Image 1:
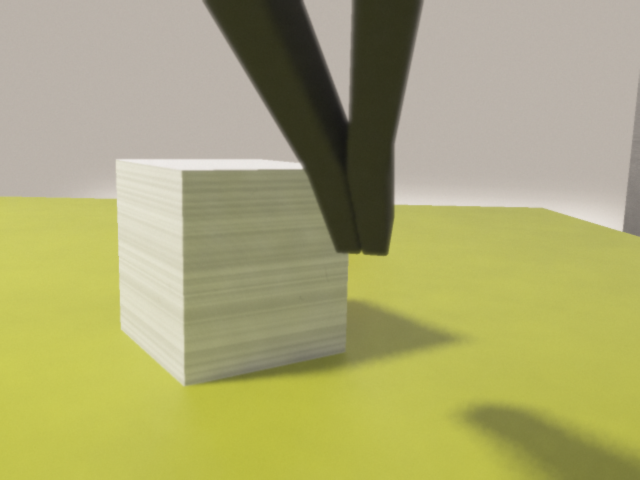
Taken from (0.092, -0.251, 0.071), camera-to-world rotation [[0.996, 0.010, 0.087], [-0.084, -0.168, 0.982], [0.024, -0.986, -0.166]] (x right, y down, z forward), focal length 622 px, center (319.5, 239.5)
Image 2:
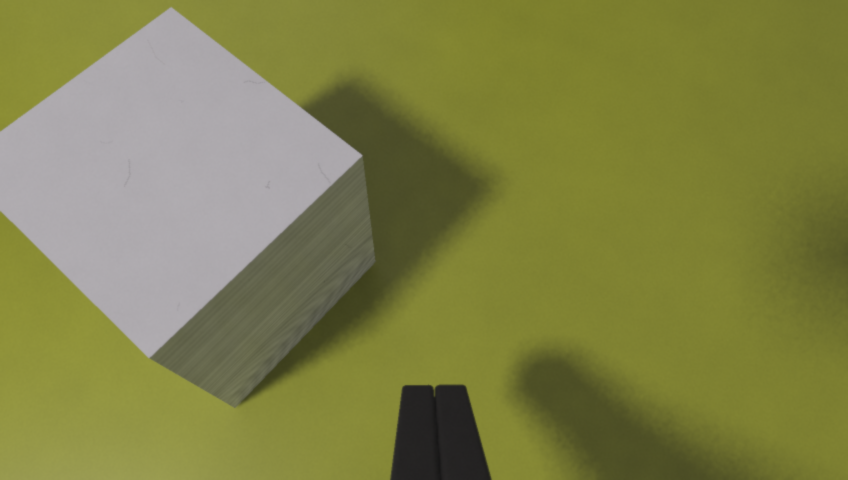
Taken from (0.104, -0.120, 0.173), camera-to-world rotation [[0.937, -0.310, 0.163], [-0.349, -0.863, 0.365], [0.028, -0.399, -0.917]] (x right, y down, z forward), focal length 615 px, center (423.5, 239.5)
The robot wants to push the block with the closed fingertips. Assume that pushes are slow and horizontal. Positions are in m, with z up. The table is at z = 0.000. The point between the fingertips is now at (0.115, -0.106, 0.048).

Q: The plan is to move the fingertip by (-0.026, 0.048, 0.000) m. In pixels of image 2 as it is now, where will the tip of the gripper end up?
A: (245, 242)

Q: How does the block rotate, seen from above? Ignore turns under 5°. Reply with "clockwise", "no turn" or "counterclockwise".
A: no turn
